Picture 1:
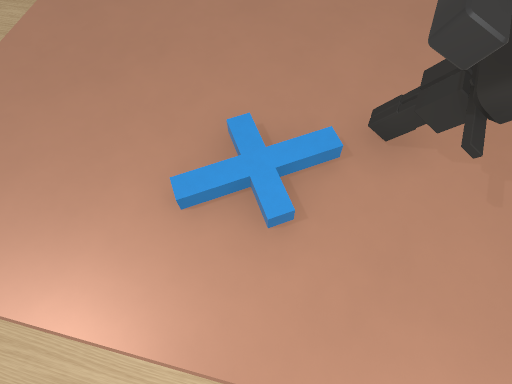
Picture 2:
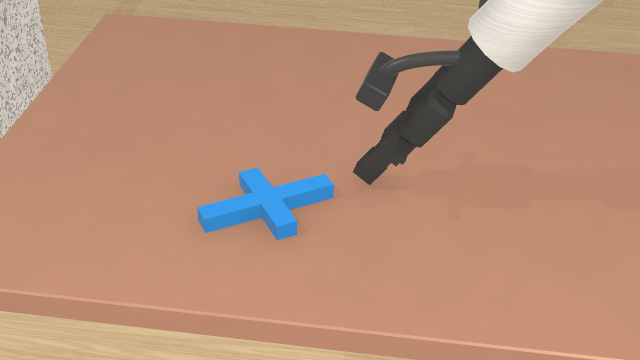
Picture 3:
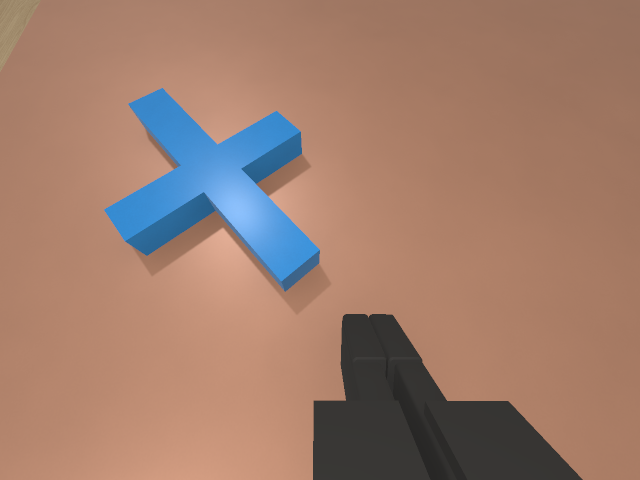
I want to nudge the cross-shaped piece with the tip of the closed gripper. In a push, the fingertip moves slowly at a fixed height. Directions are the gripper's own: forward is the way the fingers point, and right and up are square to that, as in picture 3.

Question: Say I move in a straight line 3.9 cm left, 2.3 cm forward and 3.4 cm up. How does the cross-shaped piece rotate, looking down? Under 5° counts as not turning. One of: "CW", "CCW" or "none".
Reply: none

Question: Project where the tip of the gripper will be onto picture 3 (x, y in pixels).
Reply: (279, 248)
